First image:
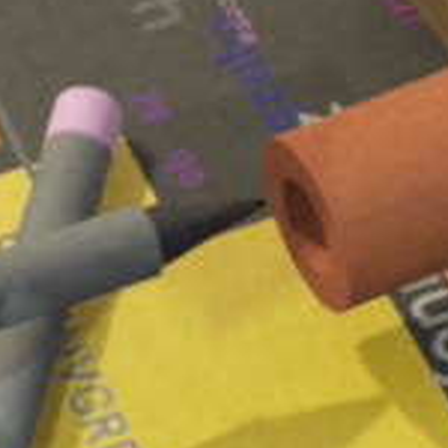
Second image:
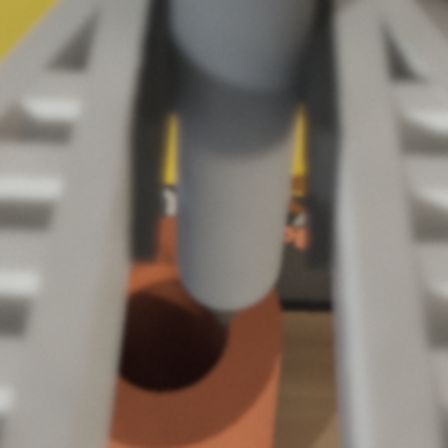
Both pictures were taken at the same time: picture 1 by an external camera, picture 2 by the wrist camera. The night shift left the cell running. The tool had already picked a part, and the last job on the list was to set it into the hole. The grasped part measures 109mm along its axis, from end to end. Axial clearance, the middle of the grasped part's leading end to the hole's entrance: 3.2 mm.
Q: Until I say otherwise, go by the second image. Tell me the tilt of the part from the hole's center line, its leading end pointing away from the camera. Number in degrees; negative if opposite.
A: 4

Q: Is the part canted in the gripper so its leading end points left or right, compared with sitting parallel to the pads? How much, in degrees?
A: 1 degree left

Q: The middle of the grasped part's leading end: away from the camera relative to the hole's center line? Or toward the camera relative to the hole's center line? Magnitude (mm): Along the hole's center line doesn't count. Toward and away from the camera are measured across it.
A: 0.9 mm toward

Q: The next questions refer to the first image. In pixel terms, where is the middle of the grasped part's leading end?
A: (264, 201)

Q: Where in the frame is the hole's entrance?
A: (305, 226)

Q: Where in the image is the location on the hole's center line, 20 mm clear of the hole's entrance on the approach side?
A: (182, 276)

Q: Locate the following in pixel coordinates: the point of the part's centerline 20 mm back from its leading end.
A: (139, 242)

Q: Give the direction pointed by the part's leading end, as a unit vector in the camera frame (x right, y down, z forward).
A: [0.88, -0.32, 0.36]

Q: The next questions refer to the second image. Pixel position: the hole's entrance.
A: (165, 326)

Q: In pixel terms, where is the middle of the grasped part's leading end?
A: (225, 320)

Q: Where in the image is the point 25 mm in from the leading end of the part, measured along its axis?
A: (229, 233)

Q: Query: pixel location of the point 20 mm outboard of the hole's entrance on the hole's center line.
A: (161, 247)

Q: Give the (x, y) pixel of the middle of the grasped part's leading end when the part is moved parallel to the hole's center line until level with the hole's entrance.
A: (224, 332)

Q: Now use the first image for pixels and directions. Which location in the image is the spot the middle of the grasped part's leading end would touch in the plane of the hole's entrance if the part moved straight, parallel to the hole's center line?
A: (283, 193)

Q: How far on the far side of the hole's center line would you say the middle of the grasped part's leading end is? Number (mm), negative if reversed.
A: 4.1
